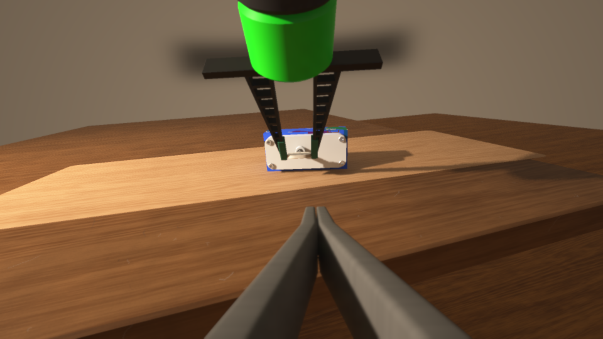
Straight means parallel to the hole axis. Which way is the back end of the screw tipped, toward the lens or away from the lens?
Toward the lens
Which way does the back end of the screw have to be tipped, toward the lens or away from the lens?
Away from the lens
